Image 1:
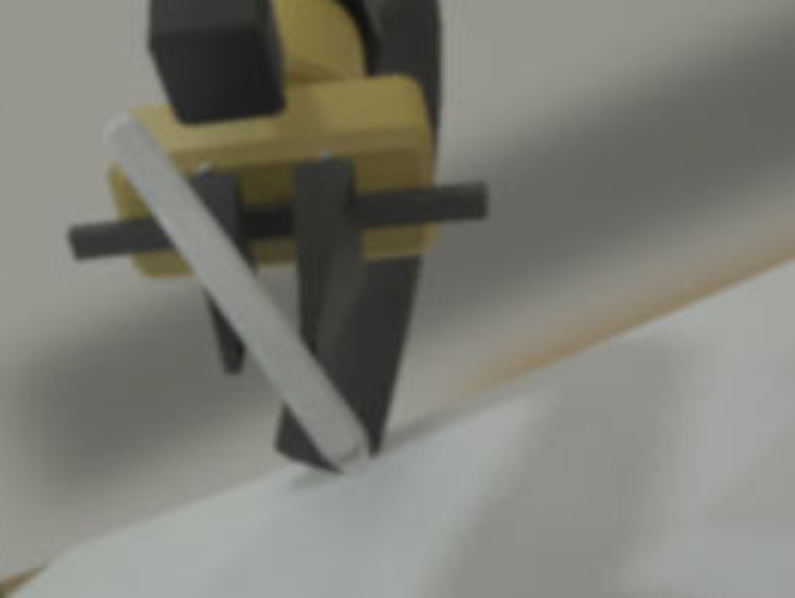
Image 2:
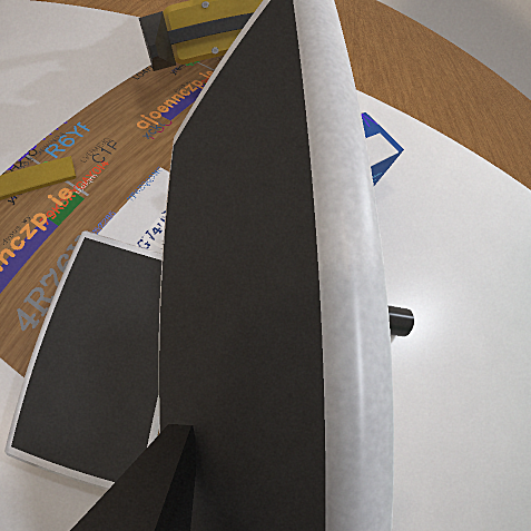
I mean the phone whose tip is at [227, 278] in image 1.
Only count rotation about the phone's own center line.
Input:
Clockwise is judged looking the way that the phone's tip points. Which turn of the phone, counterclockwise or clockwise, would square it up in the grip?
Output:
Counterclockwise

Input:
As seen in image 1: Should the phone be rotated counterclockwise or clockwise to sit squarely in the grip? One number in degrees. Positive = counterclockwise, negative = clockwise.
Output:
-31
